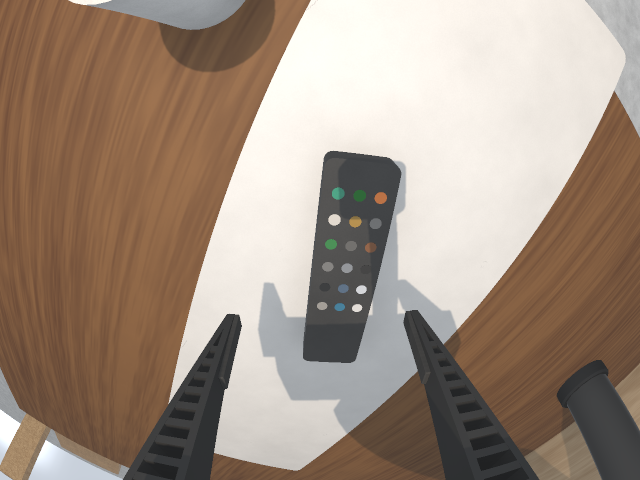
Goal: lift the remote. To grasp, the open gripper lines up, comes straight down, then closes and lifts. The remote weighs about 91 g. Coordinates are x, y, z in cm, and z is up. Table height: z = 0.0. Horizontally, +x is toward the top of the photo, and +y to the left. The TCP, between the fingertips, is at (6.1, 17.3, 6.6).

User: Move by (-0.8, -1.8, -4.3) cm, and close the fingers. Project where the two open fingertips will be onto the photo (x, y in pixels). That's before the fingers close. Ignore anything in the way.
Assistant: (284, 281) and (414, 278)

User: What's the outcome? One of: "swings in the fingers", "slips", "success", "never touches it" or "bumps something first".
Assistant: never touches it

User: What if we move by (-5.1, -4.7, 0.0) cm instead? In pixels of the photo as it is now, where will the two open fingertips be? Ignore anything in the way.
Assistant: (332, 380) and (459, 369)

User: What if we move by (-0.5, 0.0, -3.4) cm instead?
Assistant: (252, 286) and (389, 283)
